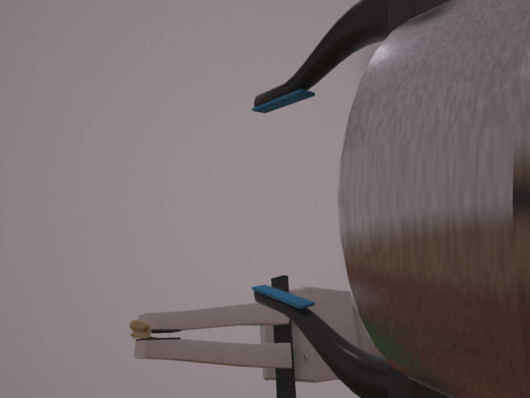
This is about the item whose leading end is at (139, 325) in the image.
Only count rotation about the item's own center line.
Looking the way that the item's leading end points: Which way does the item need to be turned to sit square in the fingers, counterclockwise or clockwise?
Clockwise

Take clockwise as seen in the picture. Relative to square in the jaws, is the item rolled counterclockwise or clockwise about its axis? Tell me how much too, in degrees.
Clockwise, 12.3°

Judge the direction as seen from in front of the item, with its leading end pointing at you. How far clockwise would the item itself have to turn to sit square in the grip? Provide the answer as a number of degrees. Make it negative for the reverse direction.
-12.3

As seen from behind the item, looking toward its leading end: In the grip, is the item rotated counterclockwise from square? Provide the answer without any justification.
Yes
